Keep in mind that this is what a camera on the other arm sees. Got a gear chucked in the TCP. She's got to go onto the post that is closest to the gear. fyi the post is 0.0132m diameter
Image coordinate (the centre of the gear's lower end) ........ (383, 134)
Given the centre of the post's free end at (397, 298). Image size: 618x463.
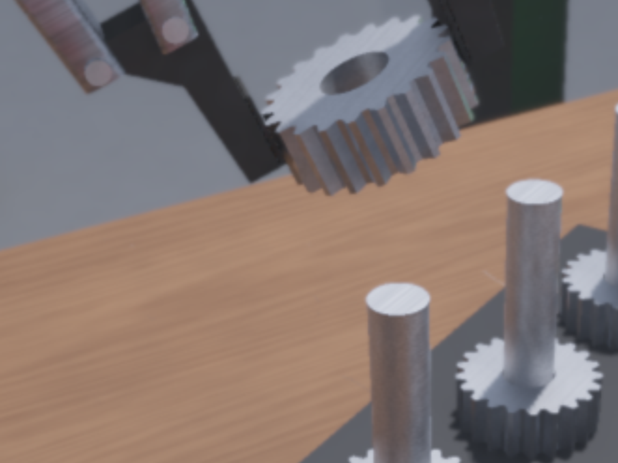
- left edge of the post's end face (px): (366, 299)
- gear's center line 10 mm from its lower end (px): (362, 90)
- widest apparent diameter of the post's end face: 62 px
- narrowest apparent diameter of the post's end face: 31 px
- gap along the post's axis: 0.0410 m
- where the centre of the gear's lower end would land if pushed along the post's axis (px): (389, 319)
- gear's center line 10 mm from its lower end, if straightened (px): (381, 84)
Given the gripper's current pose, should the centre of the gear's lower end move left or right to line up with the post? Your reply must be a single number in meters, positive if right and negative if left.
0.0020
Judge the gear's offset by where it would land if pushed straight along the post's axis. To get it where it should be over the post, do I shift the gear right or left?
right
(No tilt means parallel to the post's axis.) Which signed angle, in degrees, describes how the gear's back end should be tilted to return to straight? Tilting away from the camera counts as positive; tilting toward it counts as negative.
+6°
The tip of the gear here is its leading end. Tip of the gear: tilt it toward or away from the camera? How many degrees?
Toward, 6°
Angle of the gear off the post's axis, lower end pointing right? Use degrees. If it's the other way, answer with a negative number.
21
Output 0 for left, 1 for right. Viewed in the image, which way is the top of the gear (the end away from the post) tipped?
0
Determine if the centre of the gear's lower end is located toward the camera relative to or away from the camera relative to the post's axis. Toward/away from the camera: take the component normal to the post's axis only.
toward
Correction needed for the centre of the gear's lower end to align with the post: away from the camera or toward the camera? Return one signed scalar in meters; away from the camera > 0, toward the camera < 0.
0.0084
